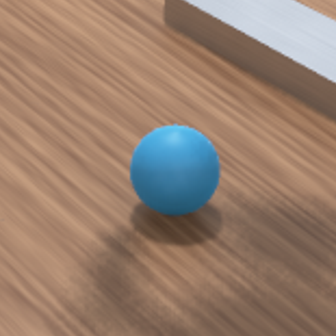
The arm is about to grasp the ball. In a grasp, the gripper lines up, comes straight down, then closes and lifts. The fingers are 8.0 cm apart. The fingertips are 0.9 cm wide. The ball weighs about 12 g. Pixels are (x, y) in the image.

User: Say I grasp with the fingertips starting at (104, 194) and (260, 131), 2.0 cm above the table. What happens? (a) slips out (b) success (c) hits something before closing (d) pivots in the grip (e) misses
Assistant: b
